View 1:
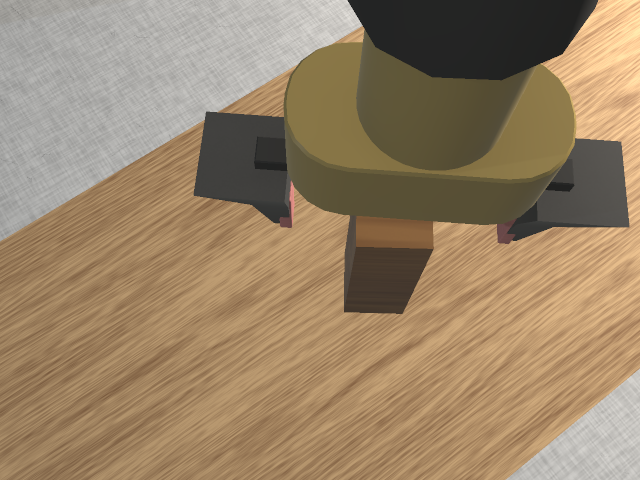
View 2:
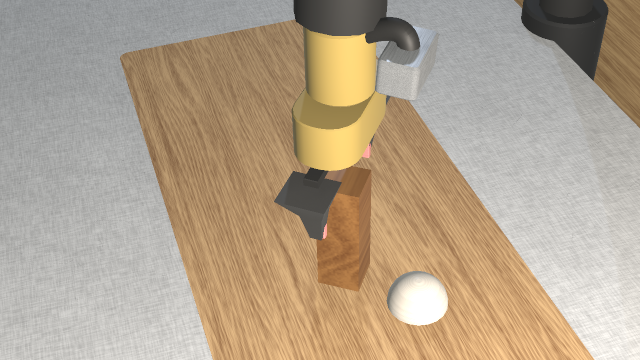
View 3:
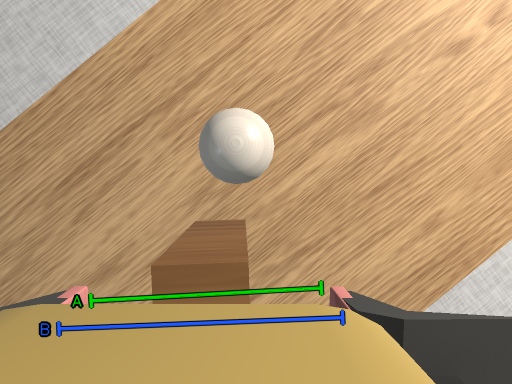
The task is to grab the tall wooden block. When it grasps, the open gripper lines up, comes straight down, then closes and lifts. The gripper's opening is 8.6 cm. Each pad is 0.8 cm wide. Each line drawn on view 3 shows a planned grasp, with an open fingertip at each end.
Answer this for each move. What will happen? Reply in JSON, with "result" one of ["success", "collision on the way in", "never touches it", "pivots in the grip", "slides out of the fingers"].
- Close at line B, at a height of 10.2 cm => {"result": "never touches it"}
